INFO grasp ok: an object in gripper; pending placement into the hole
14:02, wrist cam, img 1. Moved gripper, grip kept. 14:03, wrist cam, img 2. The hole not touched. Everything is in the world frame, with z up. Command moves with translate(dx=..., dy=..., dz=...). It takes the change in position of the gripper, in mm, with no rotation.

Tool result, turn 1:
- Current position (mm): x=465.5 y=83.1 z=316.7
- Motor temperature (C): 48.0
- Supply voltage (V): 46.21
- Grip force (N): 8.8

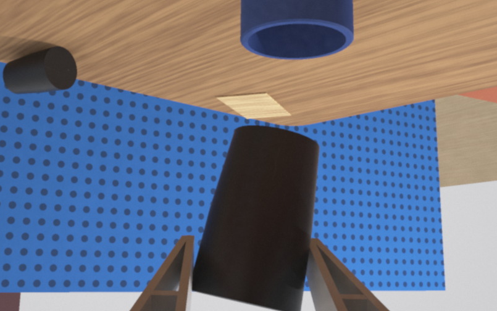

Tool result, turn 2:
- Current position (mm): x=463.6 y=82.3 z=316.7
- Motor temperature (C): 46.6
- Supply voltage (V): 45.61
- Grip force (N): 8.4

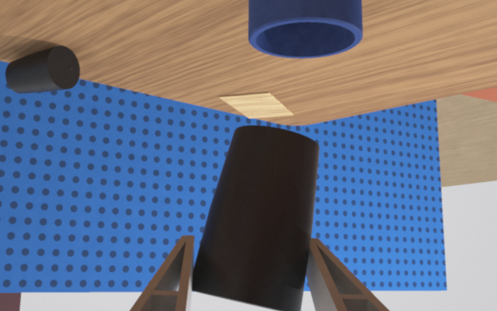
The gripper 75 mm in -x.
translate(dx=-75.0, dy=0.0, dz=0.0)
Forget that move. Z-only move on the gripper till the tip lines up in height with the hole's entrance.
translate(dx=0.0, dy=0.0, dz=-23.2)
